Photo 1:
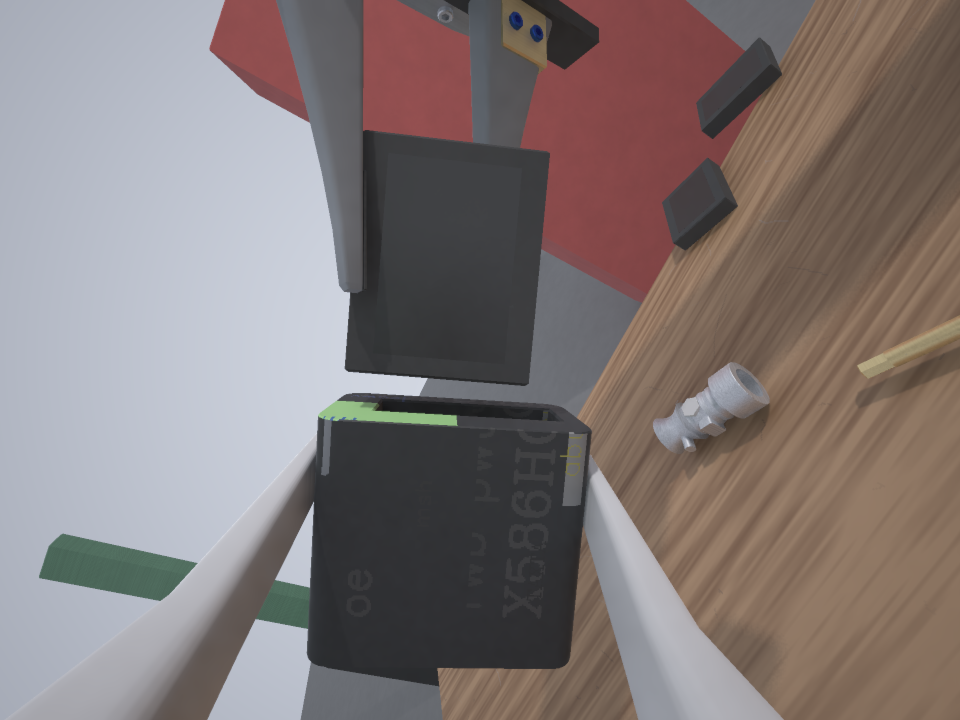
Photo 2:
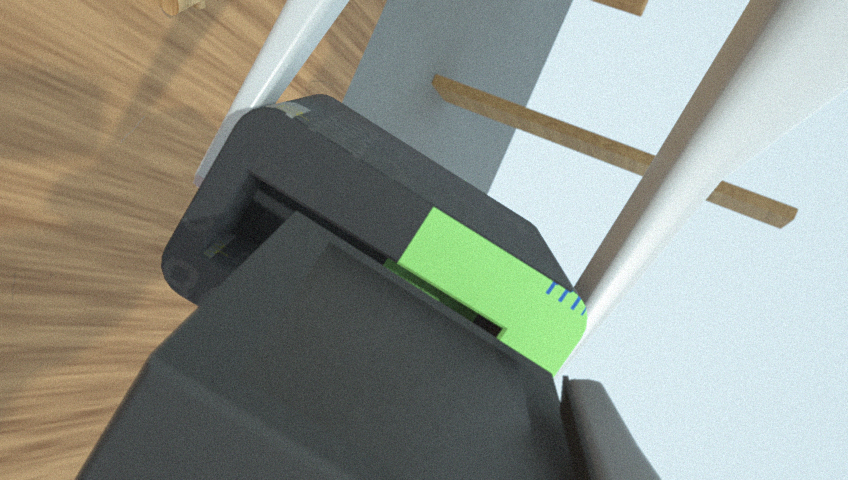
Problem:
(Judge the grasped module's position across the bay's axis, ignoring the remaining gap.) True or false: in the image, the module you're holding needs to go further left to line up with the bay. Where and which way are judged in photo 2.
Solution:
True

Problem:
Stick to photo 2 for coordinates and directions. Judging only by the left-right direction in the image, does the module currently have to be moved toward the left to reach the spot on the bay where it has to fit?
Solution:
Yes

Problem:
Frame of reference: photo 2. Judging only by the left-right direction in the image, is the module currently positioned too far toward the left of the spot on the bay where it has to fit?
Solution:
No

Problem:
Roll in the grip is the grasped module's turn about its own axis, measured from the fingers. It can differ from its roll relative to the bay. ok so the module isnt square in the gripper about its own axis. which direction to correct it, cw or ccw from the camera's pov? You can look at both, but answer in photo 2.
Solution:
ccw

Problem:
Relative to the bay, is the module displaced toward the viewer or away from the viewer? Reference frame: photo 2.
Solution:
Away from the viewer

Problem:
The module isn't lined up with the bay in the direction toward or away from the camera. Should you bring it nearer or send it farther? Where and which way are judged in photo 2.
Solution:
Nearer

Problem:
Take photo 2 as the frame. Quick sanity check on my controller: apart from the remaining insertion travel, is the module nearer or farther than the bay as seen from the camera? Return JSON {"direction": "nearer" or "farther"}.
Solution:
{"direction": "farther"}
